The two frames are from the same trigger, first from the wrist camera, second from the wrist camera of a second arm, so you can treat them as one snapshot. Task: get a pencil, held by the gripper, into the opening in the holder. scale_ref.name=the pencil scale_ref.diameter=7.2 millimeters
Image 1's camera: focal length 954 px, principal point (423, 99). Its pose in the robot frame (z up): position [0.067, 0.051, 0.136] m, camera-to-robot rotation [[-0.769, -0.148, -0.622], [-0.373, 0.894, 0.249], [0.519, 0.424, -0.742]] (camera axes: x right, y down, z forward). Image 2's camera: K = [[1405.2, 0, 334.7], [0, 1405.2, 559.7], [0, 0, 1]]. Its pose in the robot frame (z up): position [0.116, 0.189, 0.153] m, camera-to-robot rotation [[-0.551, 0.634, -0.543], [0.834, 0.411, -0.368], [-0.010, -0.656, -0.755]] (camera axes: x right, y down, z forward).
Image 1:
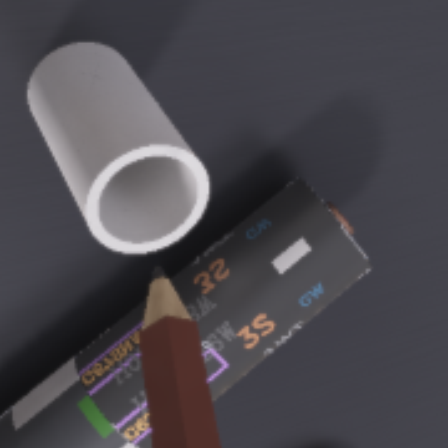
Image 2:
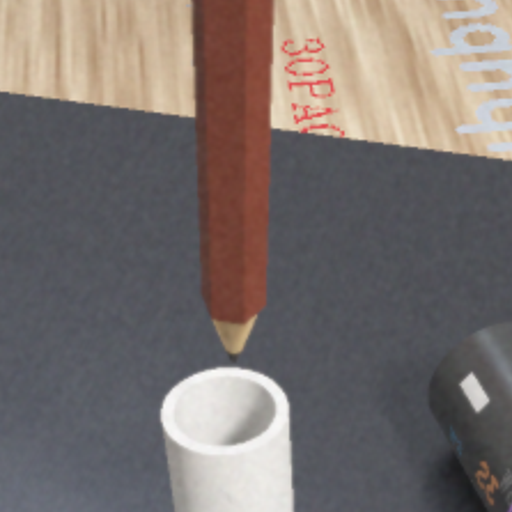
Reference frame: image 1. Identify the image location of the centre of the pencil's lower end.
(157, 268)
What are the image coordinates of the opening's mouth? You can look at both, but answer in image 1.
(149, 200)
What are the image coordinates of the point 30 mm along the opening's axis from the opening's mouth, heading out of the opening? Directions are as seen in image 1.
(238, 345)
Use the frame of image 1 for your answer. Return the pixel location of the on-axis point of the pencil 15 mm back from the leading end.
(173, 365)
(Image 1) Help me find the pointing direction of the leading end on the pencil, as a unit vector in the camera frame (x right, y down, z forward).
[-0.32, -0.55, 0.77]
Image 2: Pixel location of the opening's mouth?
(225, 410)
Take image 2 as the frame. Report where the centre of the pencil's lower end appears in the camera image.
(233, 359)
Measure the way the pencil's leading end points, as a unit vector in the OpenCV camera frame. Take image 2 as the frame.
[-0.06, 0.47, 0.88]
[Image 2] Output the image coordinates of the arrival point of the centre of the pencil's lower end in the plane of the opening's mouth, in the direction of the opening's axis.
(239, 426)
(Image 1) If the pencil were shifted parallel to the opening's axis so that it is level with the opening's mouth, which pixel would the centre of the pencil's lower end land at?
(131, 221)
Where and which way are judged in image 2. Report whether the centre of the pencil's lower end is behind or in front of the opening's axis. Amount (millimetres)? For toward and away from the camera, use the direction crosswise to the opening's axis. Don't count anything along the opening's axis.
In front, 3.1 mm
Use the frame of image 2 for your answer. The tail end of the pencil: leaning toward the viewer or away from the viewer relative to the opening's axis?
Toward
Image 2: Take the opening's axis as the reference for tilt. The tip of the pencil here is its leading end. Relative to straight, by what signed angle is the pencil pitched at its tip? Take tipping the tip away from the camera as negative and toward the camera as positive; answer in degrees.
-13°
